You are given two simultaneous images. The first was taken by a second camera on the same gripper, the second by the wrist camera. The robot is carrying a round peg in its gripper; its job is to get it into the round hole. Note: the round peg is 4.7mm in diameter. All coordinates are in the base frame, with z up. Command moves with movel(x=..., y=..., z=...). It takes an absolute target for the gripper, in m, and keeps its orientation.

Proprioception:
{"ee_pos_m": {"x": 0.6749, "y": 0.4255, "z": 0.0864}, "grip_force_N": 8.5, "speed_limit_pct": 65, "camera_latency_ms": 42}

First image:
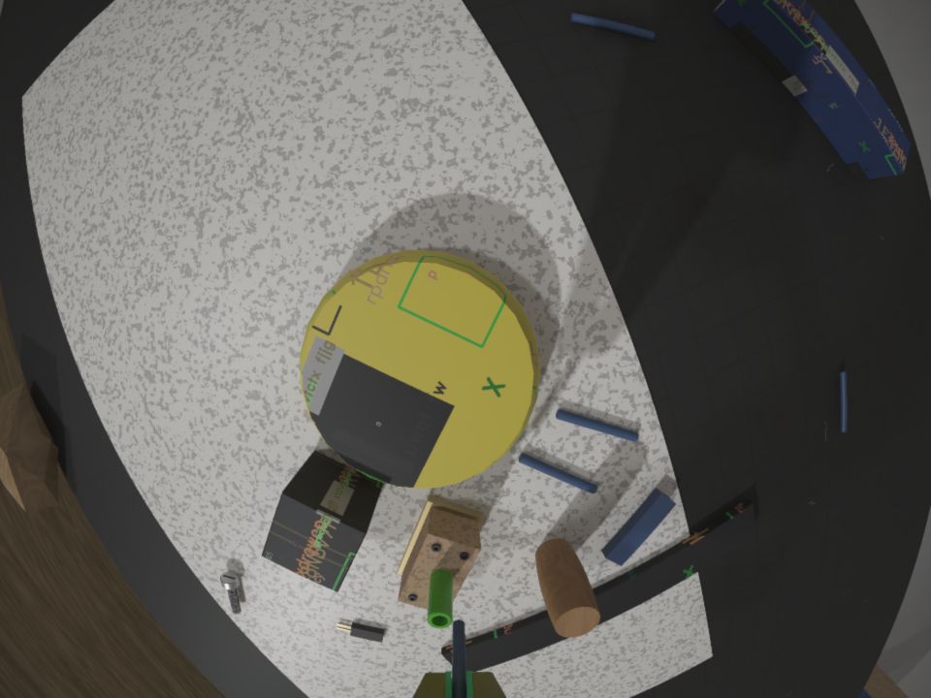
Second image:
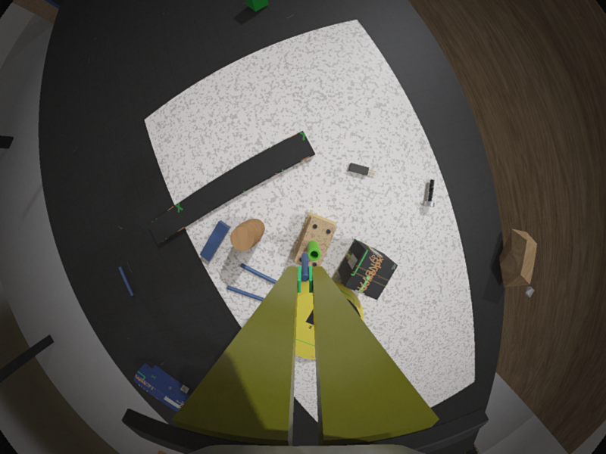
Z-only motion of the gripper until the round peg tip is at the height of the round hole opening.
movel(x=0.6749, y=0.4255, z=0.0853)
